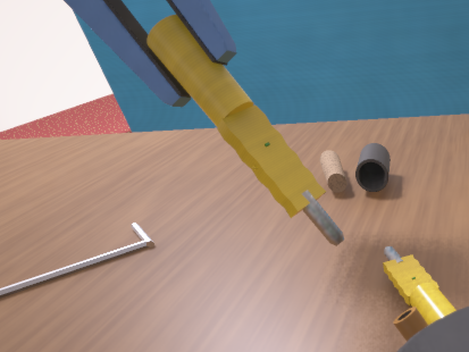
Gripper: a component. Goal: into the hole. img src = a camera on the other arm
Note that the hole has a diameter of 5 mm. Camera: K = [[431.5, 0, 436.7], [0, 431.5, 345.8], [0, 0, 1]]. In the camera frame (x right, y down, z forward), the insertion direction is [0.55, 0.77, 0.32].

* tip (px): (340, 242)
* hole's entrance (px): (404, 315)
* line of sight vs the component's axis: 88°
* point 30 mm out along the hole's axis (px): (339, 226)
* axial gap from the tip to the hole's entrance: 26.4 mm
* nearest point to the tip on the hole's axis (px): (348, 237)
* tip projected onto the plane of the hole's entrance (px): (394, 316)
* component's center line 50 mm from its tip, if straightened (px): (213, 71)
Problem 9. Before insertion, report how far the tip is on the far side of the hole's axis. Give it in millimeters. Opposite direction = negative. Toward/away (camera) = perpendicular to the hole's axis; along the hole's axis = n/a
6.2
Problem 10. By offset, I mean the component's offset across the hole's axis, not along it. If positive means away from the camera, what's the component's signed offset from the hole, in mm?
+6.2 mm
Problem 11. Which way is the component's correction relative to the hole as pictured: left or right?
Right
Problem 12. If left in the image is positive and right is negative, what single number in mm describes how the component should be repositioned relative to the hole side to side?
-2.5 mm
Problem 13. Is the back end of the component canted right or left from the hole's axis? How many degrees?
left, 3°
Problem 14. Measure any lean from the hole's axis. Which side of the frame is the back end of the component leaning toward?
Left
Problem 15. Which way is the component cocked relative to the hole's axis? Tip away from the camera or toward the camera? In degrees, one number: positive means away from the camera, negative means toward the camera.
1
